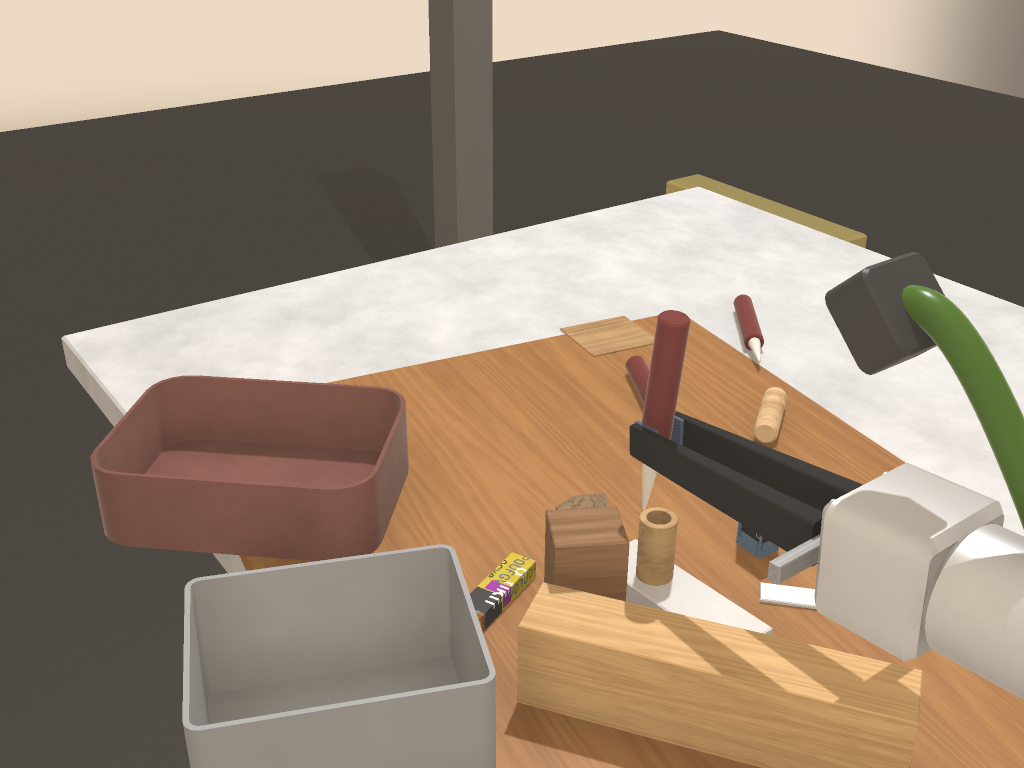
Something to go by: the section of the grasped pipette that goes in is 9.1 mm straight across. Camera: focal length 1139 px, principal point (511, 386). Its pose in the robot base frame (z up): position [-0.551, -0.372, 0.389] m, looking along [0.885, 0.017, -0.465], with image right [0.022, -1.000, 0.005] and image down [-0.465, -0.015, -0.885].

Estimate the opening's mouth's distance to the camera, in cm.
60.3 cm
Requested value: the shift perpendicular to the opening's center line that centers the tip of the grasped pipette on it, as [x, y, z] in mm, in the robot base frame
[9.5, -9.3, 0.0]
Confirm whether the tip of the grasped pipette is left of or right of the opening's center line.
left
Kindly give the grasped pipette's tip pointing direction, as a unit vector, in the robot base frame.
[0.08, 0.06, -1.00]
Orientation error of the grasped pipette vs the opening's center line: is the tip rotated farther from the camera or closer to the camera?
farther
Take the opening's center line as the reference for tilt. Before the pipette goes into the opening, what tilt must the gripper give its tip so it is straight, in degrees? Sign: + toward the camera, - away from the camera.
+4°
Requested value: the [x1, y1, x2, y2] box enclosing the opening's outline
[646, 510, 671, 524]
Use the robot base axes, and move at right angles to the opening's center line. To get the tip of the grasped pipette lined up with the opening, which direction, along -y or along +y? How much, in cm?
0.9 cm -y
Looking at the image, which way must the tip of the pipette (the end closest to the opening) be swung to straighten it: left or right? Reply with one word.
right
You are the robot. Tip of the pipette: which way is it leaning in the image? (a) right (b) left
b
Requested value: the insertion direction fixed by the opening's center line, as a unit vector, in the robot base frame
[0.00, 0.00, -1.00]
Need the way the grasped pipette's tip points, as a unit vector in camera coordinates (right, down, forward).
[-0.06, 0.84, 0.53]
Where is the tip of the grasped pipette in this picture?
(643, 509)
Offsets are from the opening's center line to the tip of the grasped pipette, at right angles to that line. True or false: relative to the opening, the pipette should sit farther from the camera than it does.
True
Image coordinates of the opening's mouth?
(658, 517)
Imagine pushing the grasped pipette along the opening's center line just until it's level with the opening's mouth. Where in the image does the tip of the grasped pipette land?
(642, 527)
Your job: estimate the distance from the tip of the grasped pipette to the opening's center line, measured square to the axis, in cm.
1.3
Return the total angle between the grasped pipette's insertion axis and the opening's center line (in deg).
6
